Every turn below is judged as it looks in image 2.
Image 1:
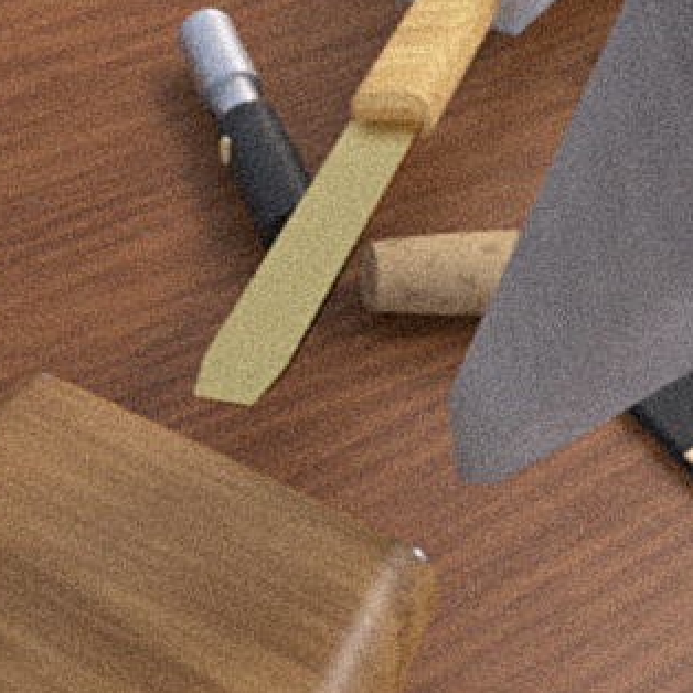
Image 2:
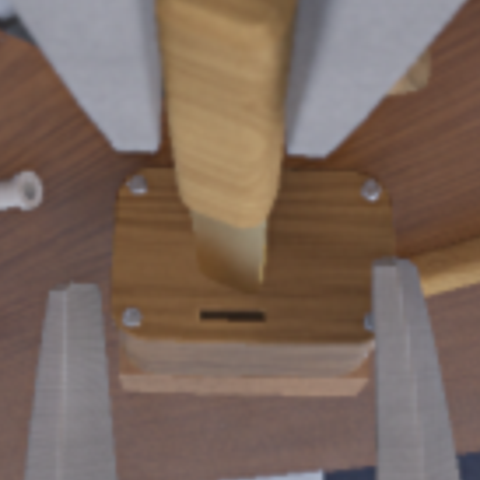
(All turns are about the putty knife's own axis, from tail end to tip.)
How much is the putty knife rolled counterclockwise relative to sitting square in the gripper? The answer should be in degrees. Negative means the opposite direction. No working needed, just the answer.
-21
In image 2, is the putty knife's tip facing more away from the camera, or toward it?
away
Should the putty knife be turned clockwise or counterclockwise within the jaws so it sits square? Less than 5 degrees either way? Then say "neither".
counterclockwise
